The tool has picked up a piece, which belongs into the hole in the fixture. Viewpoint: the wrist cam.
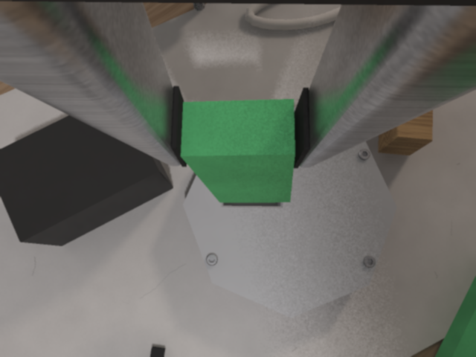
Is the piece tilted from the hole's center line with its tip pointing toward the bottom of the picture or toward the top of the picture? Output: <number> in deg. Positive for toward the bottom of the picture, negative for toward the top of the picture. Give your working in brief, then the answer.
Tip at [254, 184]
50 mm back along its center line: [245, 153]
If it were straight, that would be at [260, 158]
The difference has a component of 4.4 px toward the top of the picture
At about 2.84 px/mm, that's 4.4 / 2.84 = 1.5 mm
Its rear end leans asin(1.5 / 50) = 2° that way, so its tip points toward the bottom of the picture
Final answer: 2
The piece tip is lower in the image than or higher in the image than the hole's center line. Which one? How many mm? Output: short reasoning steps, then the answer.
Tip at [254, 184], hole at [251, 190]
Gap along the axis ≈ 45.2 mm
Pushed straight in, it lands at [251, 199]
Its miss has a component of 8.8 px toward the bottom of the picture
Scale that way ≈ 1.76 px/mm
Offset = 8.8 / 1.76 = 5.0 mm
Final answer: lower, 5.0 mm
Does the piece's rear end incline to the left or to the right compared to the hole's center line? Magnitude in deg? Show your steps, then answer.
Tip at [254, 184]
50 mm back along its center line: [245, 153]
If it were straight, that would be at [260, 158]
The difference has a component of 14.8 px to the left
At about 2.93 px/mm, that's 14.8 / 2.93 = 5.1 mm
Its rear end leans asin(5.1 / 50) = 6° that way, so its tip points to the right
Final answer: left, 6°
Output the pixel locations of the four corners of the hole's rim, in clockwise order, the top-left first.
[223, 175], [280, 176], [280, 206], [222, 205]
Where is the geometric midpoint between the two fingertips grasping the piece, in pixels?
[240, 141]
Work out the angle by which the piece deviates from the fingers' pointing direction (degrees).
6°
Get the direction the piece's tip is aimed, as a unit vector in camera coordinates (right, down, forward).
[0.10, 0.23, 0.97]
